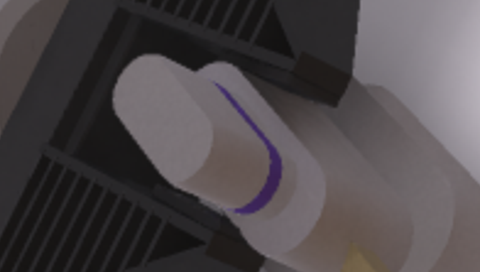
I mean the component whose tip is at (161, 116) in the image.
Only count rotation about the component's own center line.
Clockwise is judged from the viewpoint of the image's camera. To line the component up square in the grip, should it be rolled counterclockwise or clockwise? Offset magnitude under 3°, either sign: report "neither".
Counterclockwise
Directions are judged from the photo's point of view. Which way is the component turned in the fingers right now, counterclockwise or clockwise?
Clockwise
